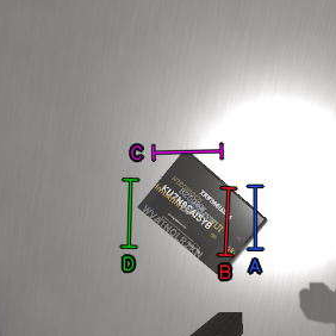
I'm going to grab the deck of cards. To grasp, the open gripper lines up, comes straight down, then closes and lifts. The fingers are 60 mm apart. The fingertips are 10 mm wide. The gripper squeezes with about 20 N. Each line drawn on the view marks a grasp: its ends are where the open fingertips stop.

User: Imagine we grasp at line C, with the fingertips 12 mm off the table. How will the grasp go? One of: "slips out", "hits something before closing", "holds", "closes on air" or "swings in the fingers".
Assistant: slips out
